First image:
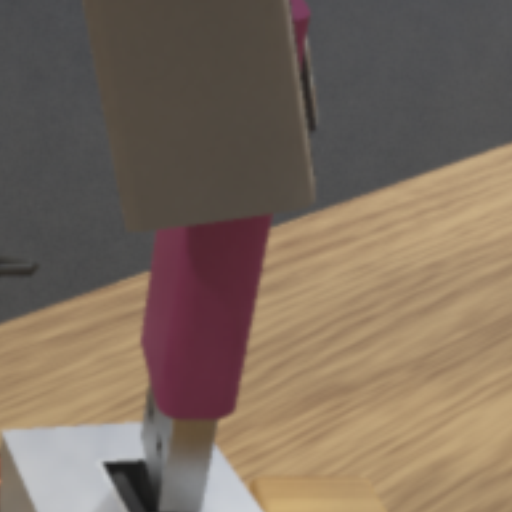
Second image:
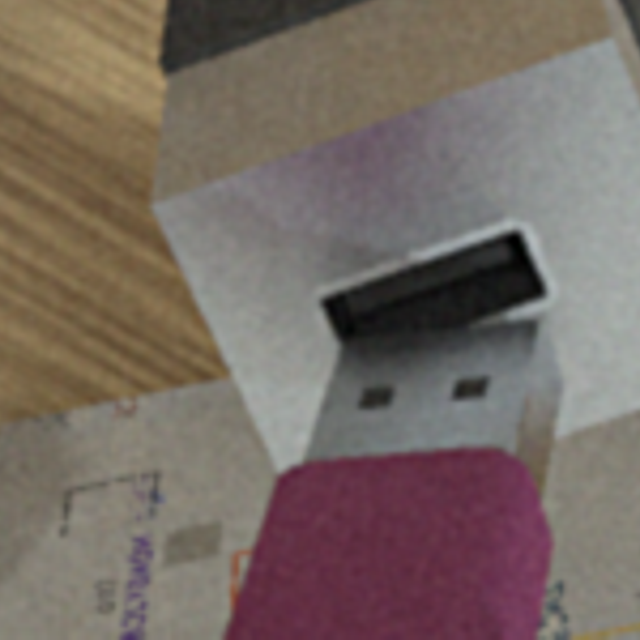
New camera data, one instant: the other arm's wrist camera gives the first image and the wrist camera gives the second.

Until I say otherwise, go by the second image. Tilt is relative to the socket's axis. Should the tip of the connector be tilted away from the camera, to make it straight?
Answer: Yes

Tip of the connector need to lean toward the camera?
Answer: No

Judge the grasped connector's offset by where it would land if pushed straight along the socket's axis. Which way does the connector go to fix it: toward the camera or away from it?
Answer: Toward the camera, 3.1 mm.

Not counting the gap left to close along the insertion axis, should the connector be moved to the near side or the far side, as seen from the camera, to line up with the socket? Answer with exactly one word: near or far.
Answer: near

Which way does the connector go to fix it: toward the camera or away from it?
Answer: Toward the camera, 3.1 mm.

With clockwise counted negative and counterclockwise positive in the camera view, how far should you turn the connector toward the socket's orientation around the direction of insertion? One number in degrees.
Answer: +6.1°

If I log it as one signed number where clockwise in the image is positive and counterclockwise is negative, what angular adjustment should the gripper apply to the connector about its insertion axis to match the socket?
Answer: -6.1°

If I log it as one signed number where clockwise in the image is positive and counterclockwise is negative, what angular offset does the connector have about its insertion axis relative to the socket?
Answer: 6.1°

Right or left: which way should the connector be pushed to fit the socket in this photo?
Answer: It should be pushed to the left.

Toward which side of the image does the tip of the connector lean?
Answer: Right

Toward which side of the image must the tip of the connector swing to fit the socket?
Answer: Left

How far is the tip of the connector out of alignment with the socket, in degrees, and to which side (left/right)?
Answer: 12.5 degrees, right

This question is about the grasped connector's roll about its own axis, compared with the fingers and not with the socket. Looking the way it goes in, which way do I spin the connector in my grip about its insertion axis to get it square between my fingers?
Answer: Clockwise

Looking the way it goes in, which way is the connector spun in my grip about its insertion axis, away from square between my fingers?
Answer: Counterclockwise

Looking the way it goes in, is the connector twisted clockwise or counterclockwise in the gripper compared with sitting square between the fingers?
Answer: It's twisted counterclockwise in the gripper.
